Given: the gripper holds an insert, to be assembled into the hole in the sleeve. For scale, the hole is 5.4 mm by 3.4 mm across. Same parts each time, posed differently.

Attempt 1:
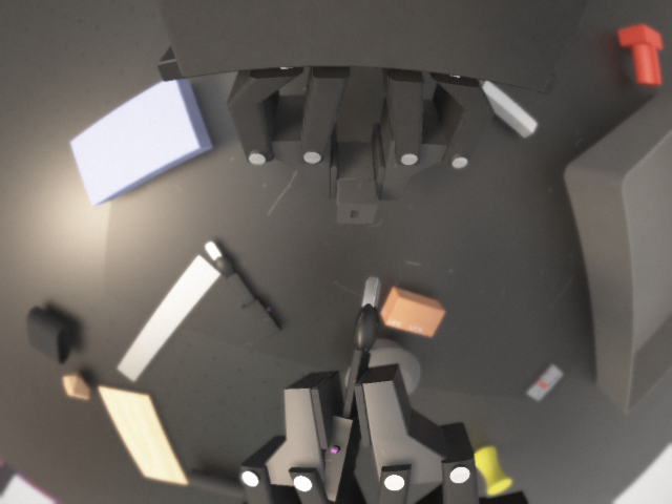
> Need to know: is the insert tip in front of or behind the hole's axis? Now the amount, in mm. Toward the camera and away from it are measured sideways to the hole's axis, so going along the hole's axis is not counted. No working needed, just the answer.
In front, 5.4 mm
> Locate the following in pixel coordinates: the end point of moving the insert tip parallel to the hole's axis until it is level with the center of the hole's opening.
(371, 205)

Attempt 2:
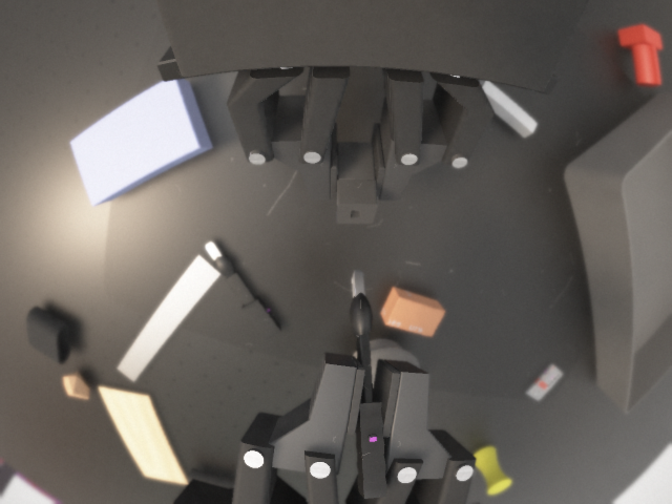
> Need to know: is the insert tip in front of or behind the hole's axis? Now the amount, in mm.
In front, 1.5 mm
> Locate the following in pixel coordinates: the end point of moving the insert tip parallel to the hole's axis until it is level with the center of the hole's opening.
(355, 212)

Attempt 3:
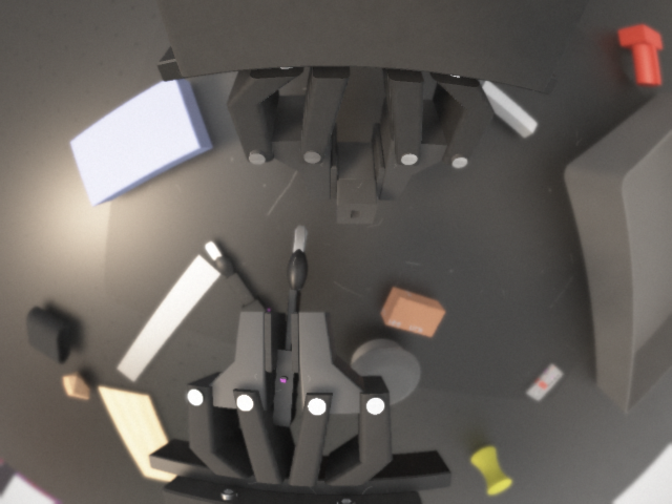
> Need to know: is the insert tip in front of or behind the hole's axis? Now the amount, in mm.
Behind, 1.1 mm
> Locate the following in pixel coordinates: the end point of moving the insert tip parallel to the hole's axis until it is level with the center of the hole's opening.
(302, 215)

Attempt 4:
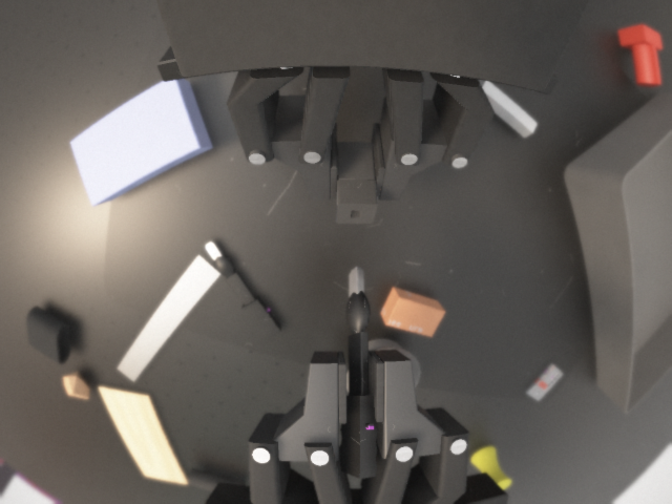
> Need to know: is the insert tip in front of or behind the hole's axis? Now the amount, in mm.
Behind, 3.3 mm
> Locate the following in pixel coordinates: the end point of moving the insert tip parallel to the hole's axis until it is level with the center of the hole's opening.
(355, 218)
